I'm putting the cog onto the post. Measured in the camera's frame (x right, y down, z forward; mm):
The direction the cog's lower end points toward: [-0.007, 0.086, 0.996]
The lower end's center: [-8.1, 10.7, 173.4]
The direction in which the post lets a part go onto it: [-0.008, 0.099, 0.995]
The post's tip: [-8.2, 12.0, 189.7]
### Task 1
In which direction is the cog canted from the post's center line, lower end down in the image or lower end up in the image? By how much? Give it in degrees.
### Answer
up, 1°
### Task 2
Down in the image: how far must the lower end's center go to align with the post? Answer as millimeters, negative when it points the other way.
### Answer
-0.3
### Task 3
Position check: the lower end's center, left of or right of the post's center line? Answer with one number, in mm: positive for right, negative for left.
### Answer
0.0
